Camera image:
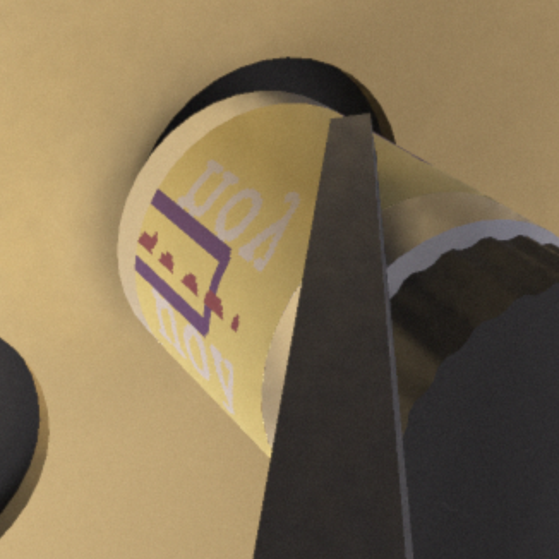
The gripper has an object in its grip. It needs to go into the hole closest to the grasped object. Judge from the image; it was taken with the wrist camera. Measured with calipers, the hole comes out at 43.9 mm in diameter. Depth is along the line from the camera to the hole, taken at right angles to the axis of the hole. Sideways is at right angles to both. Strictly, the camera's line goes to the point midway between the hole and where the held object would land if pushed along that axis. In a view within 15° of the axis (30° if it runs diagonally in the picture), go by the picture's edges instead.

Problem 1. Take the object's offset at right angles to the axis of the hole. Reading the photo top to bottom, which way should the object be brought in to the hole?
Toward the top
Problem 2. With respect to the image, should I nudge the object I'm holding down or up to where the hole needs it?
up
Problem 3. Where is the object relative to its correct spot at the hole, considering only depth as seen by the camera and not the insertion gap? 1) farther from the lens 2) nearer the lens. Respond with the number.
2
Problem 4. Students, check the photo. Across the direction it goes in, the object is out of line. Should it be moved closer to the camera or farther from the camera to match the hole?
Farther
